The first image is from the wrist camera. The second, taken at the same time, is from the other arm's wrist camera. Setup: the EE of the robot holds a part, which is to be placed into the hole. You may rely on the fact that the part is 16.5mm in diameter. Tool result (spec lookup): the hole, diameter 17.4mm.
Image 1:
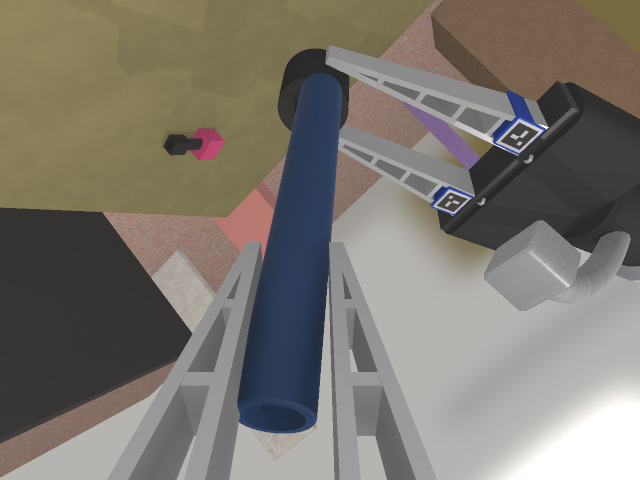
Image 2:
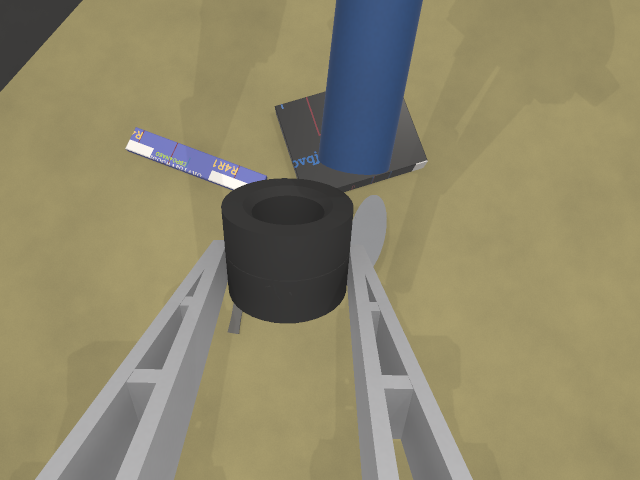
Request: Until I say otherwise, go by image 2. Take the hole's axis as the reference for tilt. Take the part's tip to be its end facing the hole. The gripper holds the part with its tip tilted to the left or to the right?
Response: The tip is tilted to the left.
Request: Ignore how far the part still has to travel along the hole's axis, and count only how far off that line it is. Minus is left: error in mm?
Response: 14.9 mm
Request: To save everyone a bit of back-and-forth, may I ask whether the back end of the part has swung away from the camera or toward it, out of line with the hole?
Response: Away
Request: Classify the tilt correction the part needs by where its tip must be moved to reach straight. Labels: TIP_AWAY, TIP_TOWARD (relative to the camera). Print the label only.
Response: TIP_AWAY
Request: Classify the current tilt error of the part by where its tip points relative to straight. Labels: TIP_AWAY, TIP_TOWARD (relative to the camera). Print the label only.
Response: TIP_TOWARD
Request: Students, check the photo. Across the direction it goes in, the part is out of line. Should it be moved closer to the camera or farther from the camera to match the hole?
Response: Closer
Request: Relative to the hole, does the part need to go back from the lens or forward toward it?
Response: Forward toward the lens, 2.3 mm.
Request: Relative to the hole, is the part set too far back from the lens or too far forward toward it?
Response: Too far back from the lens, 2.3 mm.
